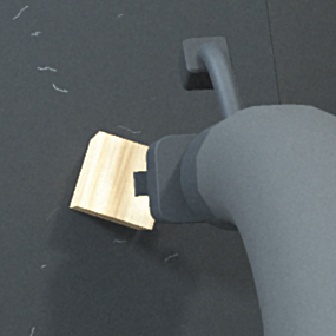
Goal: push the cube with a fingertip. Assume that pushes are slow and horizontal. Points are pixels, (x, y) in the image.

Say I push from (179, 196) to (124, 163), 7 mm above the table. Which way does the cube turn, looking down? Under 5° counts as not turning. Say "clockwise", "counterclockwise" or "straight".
counterclockwise
